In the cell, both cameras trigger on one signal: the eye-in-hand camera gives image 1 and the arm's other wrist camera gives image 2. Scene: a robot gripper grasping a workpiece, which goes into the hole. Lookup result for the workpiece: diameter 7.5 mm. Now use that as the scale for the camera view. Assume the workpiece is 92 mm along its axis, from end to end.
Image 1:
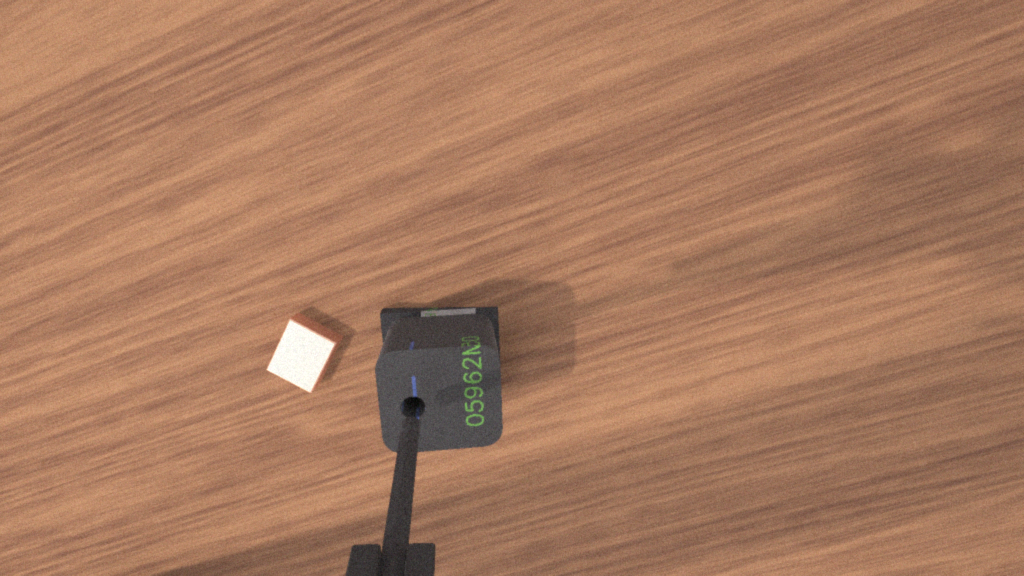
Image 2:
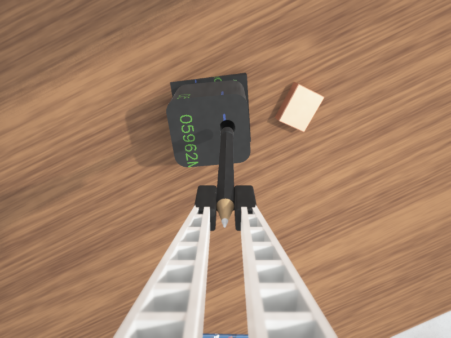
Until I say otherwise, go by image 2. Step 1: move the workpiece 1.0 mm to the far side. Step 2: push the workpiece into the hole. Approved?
Yes. It's already straight, so go ahead.
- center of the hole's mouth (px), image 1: [413, 407]
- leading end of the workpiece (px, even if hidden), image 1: [411, 423]
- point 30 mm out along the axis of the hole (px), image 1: [406, 447]
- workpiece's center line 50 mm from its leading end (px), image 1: [400, 509]
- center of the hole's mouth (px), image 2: [227, 127]
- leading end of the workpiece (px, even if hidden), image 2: [227, 132]
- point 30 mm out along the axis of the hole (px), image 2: [227, 146]
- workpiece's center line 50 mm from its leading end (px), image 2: [226, 169]
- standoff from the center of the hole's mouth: 11.2 mm
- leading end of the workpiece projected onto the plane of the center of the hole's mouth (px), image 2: [227, 126]
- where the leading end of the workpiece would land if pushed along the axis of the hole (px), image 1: [413, 409]
